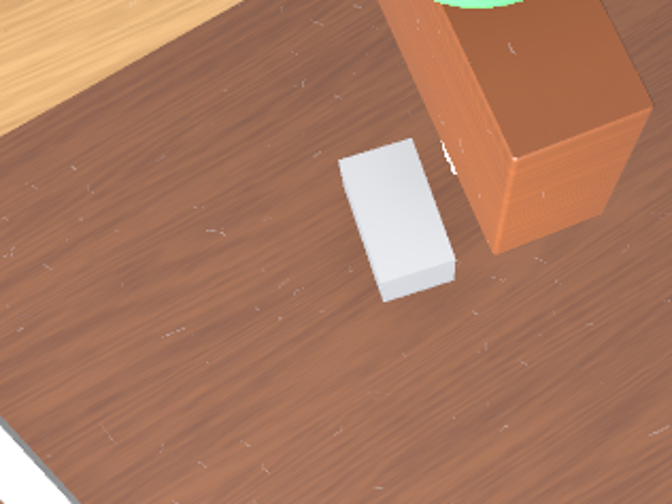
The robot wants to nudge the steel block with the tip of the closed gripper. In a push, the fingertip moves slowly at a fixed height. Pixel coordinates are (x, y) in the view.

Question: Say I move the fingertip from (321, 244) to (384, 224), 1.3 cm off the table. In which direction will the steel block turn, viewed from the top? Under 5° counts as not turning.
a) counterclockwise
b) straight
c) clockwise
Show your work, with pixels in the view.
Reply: In the view, it goes mostly right.
The center of mass is at (397, 221).
The push's line passes through the center of mass.
Pushing right, through the center of mass, slides it with almost no turn.
Answer: b
